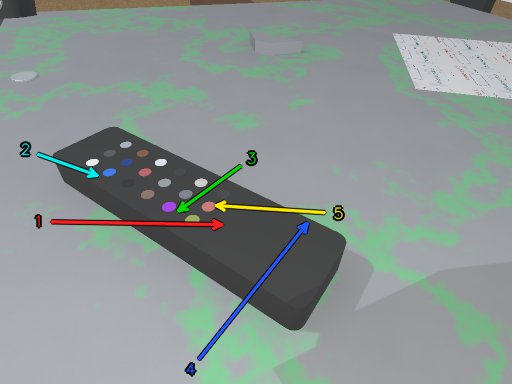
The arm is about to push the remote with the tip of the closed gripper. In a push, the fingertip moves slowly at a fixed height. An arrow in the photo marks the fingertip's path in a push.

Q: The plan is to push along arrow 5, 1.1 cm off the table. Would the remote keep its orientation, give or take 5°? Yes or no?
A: No
